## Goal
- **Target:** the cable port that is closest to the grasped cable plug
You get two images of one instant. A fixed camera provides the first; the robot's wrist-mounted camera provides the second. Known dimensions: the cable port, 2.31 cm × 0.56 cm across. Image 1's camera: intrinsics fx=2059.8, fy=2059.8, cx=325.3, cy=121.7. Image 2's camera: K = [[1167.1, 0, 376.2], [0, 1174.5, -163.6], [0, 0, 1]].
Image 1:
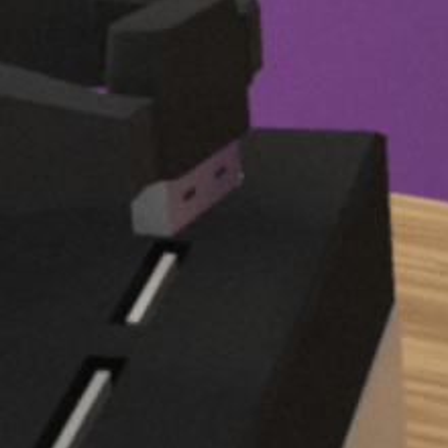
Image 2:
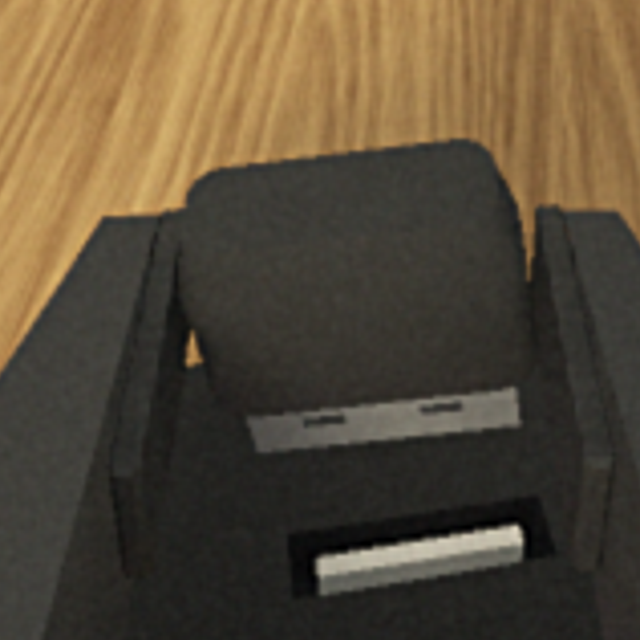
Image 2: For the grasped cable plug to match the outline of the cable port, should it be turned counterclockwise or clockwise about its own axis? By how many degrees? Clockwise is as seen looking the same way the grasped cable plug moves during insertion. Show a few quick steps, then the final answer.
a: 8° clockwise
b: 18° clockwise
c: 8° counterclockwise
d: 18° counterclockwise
Across its bottom, its midline runs from [260, 426] to [516, 398]
Matched to the cable port, that would run from [260, 444] to [513, 381]
So it's rolled about 8° clockwise
=> c
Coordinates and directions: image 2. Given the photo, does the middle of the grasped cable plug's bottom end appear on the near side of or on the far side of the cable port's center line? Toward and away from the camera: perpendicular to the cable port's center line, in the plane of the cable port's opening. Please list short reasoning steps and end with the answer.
Image 2: bottom at [387, 412], cable port at [420, 545]
Image 1: bottom at [189, 208], cable port at [151, 281]
Let g be the gap along the axis, d the offset away from image 2's camera, and s the offset to the right in image 2
s ≈ -3.2 mm
In image 2 it looks 9.7 mm out along the axis: 0.52 g + 0.85 d + 0.02 s = 9.7
In image 1 it looks 9.0 mm out along the axis: 0.87 g - 0.25 d - 0.41 s = 9.0
Solving: g = 10.3 mm, d = 5.2 mm
=> Far side
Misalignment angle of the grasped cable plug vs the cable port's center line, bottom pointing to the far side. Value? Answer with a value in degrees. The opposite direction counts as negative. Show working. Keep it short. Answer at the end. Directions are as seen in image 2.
If it were straight, the grasped cable plug would be seen about 37° from end-on
It's seen about 34° from end-on
Its back end leans 37 - 34 = 3° to the near side, so its bottom points to the far side
=> 3
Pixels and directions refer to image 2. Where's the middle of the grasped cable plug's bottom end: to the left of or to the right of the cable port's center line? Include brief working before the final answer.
Bottom at [387, 412], cable port at [420, 545]
Gap along the axis ≈ 10.2 mm
Pushed straight in, it lands at [386, 486]
Its miss has a component of 35.9 px left
Scale that way ≈ 11.17 px/mm
Offset = 35.9 / 11.17 = 3.2 mm
=> Left
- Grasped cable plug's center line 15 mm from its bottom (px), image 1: [180, 99]
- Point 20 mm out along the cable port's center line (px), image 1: [136, 147]
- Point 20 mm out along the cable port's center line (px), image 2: [427, 390]
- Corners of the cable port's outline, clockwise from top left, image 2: [286, 534], [538, 494], [557, 555], [292, 599]
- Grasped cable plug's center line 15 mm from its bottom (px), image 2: [362, 299]
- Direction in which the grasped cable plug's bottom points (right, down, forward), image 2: [0.14, 0.85, 0.50]
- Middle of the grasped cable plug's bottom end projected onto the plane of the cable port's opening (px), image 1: [196, 276]
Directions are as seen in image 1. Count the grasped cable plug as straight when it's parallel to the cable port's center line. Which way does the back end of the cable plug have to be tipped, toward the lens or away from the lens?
Toward the lens
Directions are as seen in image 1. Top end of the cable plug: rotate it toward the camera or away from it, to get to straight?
Toward
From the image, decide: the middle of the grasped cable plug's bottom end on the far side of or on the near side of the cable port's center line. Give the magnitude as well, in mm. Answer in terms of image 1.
0.1 mm to the far side
